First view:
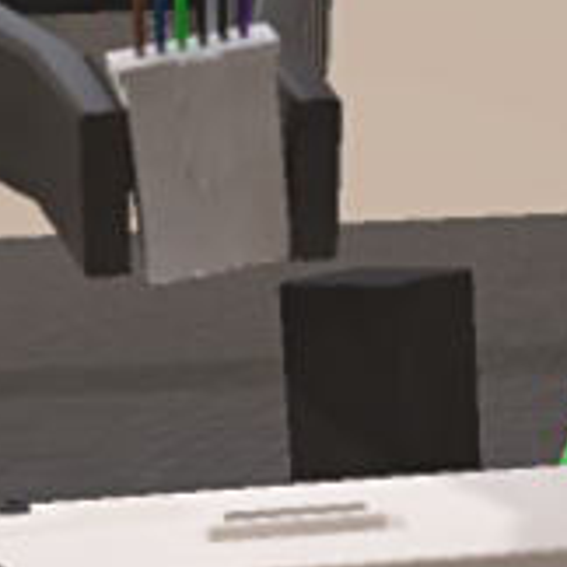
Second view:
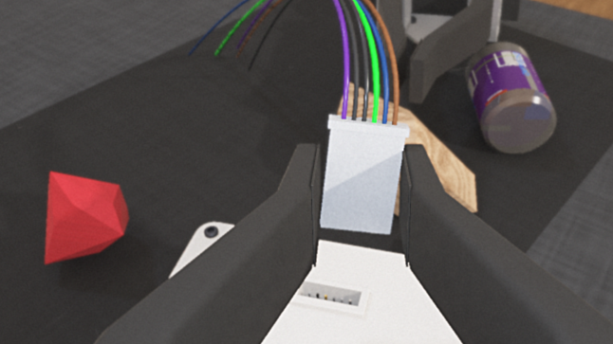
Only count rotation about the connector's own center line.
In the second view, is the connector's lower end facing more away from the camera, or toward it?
Away
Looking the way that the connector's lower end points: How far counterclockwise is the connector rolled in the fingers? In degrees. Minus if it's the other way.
+2
